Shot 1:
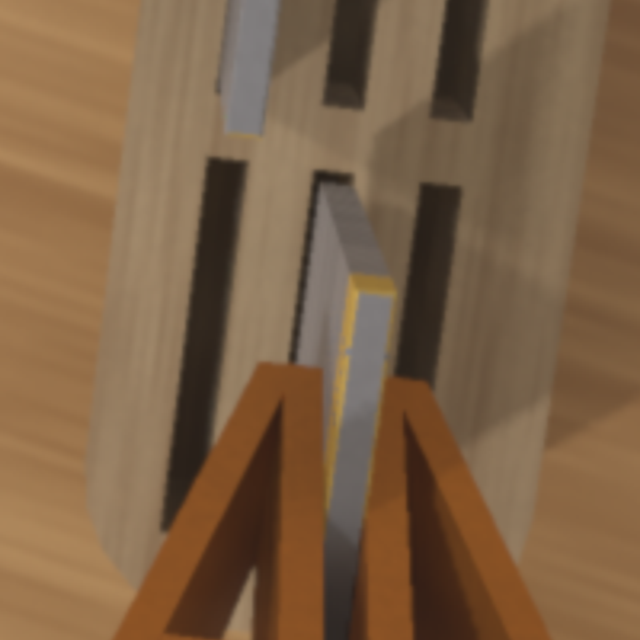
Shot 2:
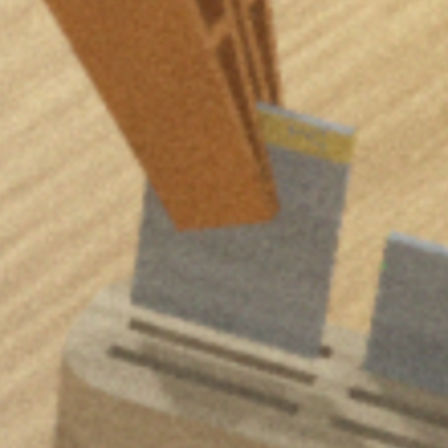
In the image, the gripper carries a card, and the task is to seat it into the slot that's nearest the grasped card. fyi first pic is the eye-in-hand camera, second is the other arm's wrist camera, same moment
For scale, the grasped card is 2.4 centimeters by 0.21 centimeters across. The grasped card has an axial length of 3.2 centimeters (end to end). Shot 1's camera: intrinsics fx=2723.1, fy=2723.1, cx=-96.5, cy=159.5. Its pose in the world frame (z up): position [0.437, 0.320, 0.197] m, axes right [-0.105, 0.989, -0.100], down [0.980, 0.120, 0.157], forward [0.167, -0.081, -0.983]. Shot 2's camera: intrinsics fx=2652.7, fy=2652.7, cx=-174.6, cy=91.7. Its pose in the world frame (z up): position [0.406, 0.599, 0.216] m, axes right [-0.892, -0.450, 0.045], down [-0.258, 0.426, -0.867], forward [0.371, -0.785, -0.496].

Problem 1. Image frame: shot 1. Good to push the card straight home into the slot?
Yes. It's lined up and straight, so slide it straight in.
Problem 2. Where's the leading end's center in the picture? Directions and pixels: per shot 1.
[312, 374]
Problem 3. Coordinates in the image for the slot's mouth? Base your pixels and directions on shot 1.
[309, 362]
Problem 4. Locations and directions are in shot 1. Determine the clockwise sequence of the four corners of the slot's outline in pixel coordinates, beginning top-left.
[313, 168], [356, 173], [304, 551], [263, 545]
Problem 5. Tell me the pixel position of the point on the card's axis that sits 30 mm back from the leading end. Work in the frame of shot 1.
[341, 511]
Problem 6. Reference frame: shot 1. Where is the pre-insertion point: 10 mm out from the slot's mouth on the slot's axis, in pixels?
[316, 400]
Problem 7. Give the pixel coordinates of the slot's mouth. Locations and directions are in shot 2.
[220, 351]
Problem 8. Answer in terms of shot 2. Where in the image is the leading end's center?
[223, 329]
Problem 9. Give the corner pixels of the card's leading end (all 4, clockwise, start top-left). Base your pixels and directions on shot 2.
[135, 296], [319, 353], [314, 362], [129, 305]
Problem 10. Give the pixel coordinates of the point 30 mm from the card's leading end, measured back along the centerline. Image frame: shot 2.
[254, 119]
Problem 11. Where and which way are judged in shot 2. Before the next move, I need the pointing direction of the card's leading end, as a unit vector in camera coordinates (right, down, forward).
[-0.05, 0.87, 0.50]
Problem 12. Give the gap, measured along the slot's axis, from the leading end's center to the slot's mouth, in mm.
3 mm
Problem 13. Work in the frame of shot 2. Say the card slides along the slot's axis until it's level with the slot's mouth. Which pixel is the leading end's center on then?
[220, 352]
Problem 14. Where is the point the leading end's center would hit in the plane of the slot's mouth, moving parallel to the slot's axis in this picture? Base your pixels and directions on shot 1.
[309, 361]
